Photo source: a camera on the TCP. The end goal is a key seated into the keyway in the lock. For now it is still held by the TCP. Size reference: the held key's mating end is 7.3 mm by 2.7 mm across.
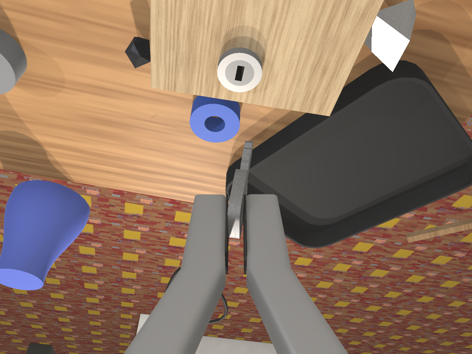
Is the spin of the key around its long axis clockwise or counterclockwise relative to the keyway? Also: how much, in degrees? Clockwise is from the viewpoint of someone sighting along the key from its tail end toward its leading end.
counterclockwise, 10°

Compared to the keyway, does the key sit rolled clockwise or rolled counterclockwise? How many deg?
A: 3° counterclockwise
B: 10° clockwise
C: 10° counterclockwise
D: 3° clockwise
C

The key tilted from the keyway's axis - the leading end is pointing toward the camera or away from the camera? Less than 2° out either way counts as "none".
toward

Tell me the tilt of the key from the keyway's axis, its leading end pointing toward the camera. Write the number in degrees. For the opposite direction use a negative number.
3

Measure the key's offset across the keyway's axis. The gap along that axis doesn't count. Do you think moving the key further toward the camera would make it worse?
No

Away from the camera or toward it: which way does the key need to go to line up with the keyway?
toward

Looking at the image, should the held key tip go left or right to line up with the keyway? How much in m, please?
left, 0.005 m

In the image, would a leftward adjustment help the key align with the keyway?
Yes
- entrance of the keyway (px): (239, 73)
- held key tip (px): (249, 143)
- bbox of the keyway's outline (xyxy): [234, 65, 244, 81]
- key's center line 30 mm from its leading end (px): (237, 209)
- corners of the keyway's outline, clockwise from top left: (237, 65), (244, 66), (241, 81), (234, 80)
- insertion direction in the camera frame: [0.03, -0.75, 0.66]
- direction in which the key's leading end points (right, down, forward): [0.15, -0.77, 0.62]
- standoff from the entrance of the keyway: 0.045 m
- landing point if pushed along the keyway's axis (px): (249, 75)
